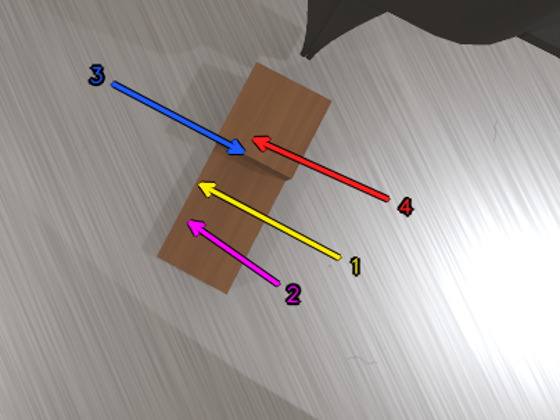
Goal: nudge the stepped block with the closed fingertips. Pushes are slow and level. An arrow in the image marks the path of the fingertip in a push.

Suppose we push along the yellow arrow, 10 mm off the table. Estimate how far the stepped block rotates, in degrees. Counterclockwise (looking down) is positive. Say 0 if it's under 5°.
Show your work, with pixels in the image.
The push goes from [338, 257] to [201, 184].
In the image, it goes mostly left.
The center of mass is at [252, 159].
The push's line passes below the center of mass.
Pushing left, below the center of mass, turns it clockwise.
Answer: -41
